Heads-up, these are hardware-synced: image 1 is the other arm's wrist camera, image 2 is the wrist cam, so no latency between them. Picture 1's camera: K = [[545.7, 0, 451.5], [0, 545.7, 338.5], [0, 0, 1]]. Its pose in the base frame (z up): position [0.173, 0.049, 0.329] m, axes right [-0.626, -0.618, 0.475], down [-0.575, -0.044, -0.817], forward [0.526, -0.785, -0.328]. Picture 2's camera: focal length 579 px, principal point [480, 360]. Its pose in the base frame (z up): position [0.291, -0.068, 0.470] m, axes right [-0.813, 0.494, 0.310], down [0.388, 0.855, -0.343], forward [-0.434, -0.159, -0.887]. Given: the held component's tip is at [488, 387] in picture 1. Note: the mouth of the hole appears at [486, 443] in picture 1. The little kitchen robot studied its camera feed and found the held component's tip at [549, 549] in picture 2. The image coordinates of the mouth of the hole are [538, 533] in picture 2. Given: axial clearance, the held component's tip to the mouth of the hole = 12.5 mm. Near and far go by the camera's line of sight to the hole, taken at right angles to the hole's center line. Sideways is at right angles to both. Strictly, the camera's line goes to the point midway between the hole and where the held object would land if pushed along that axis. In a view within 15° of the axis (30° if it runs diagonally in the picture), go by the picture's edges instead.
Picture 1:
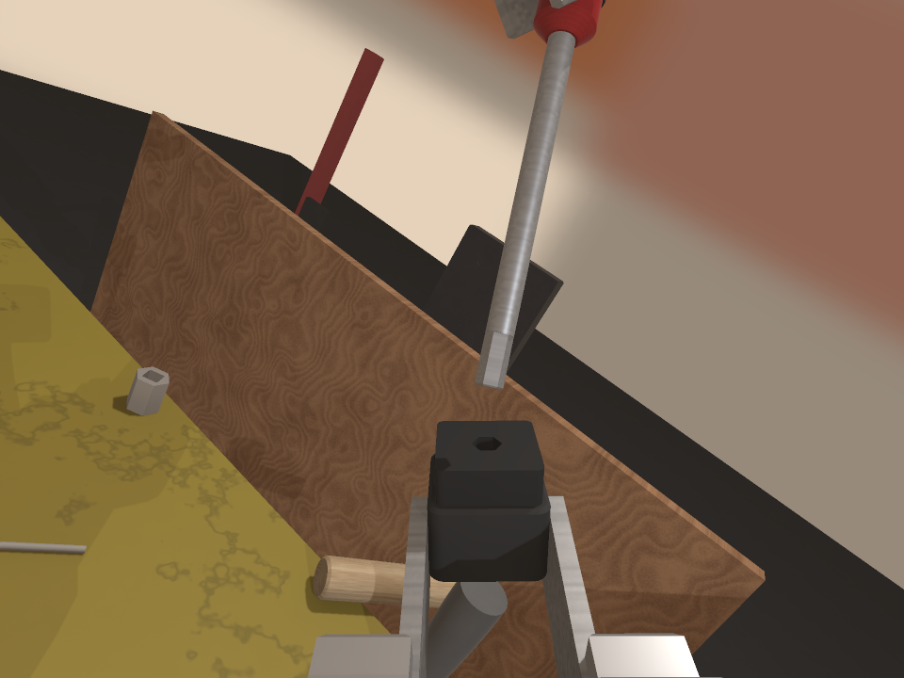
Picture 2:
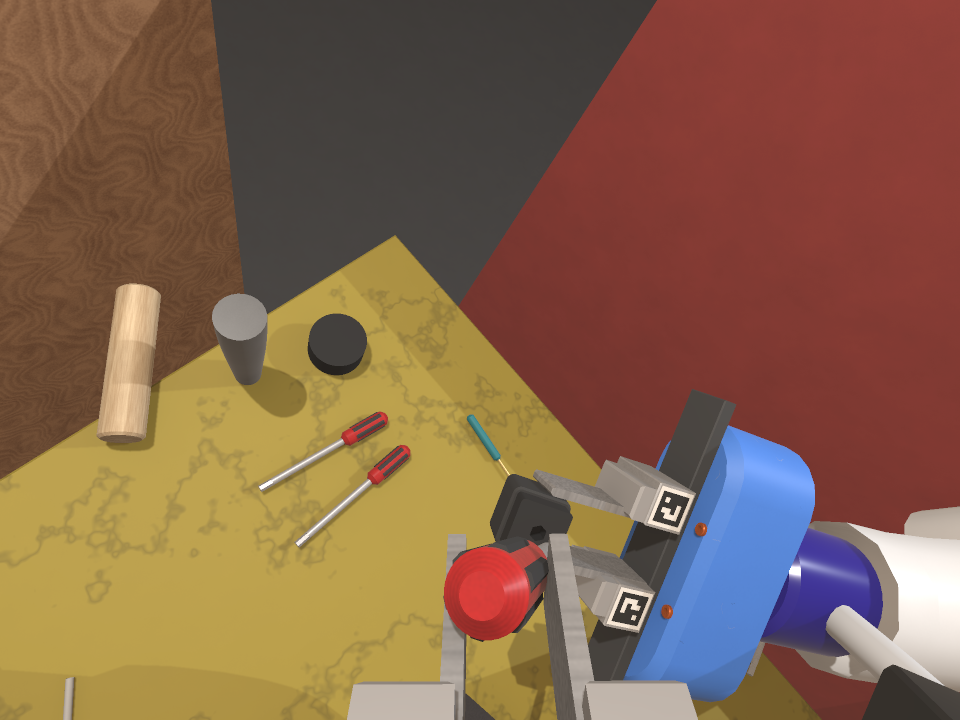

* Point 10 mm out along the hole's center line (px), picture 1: [487, 396]
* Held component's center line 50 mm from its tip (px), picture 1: [541, 134]
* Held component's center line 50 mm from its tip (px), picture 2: [531, 562]
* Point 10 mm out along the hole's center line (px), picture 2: [544, 545]
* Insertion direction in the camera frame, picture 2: [-0.11, -0.10, 0.99]
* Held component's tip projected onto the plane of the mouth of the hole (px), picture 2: [541, 534]
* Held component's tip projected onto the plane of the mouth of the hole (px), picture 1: [487, 446]
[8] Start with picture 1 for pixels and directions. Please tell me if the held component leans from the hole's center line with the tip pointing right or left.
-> Left
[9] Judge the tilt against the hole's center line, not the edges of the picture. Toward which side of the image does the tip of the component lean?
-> Left
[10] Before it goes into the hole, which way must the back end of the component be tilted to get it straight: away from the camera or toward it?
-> The back end must be tilted 25° toward the camera.
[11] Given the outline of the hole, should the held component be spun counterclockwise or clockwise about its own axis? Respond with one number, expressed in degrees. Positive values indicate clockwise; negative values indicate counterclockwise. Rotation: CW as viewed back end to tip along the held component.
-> -1
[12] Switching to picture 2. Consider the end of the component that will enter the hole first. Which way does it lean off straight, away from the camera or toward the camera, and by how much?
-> Away from the camera, 27°
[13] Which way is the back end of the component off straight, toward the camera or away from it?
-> Toward the camera, by 27°.
